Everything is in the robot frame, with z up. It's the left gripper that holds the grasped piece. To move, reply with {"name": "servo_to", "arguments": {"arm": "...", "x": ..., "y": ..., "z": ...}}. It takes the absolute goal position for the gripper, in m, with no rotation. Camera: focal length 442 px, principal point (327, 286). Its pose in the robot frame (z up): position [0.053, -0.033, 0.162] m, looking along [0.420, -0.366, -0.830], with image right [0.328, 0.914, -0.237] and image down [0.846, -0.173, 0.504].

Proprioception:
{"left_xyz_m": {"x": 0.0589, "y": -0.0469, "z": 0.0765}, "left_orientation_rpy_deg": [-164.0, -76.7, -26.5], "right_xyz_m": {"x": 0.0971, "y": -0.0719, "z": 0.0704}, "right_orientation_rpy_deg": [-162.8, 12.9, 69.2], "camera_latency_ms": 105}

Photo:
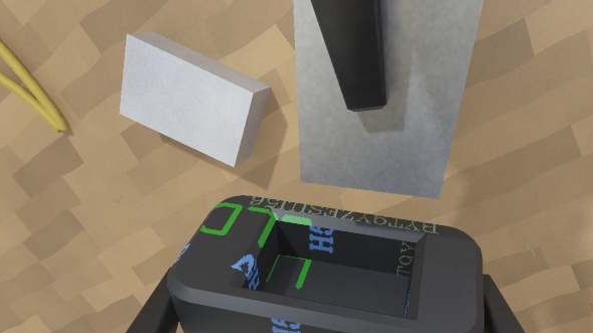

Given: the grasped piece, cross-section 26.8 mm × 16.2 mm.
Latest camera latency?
105 ms
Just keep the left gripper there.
{"name": "servo_to", "arguments": {"arm": "left", "x": 0.0589, "y": -0.0469, "z": 0.0765}}
